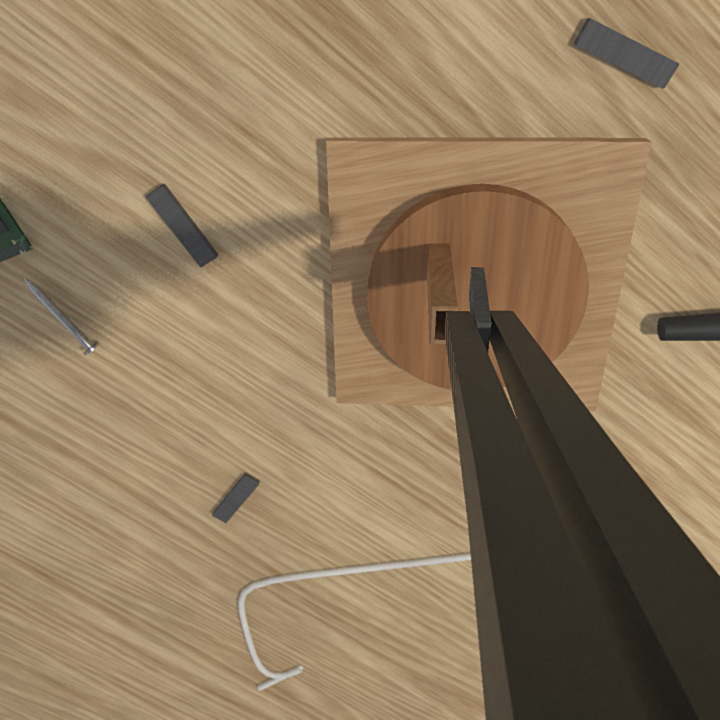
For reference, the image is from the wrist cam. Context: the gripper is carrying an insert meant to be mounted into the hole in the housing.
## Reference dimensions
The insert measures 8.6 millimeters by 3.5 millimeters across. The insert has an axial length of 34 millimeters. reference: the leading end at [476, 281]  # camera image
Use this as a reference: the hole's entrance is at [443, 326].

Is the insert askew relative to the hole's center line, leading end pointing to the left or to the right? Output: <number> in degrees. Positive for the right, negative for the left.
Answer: 2
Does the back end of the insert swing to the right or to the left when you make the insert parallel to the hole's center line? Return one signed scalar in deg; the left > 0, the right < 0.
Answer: -2
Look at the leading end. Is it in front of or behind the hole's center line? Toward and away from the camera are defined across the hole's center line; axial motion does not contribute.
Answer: In front
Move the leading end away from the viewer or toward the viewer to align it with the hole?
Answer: Away
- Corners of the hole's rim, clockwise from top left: [436, 311], [452, 311], [450, 340], [434, 340]
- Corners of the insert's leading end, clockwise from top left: [472, 267], [482, 268], [479, 293], [470, 293]
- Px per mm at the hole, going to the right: 3.4
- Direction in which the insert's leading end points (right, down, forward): [0.11, -0.50, 0.86]
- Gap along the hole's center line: 6.0 mm
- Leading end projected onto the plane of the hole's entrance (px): [474, 272]
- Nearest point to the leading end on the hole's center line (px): [443, 335]
